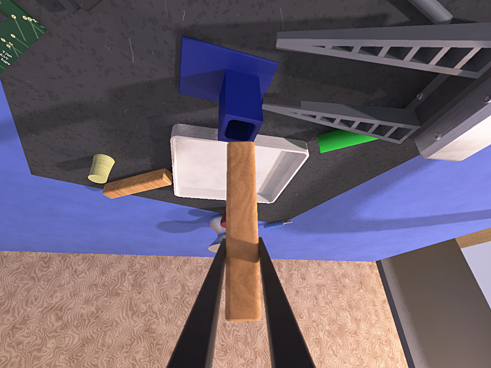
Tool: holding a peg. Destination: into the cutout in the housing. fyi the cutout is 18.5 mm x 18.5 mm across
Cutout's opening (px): [239, 132]
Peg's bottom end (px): [241, 147]
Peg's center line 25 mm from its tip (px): [241, 184]
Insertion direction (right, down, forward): [-0.03, -0.86, 0.51]
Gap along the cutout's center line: 0.0167 m
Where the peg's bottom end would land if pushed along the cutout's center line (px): [240, 128]
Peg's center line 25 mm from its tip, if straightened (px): [242, 181]
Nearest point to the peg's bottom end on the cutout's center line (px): [239, 151]
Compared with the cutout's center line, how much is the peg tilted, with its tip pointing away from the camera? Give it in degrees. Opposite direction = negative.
-9
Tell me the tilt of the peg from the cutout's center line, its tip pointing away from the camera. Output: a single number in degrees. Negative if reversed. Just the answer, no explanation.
-9
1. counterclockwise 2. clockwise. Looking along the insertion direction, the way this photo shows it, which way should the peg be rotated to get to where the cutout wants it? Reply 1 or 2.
2
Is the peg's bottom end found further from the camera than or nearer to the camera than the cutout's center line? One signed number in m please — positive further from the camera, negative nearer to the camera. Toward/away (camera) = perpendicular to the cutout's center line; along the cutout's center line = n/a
-0.0034
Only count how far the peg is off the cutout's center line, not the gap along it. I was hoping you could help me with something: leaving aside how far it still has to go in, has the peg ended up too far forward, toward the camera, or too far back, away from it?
forward
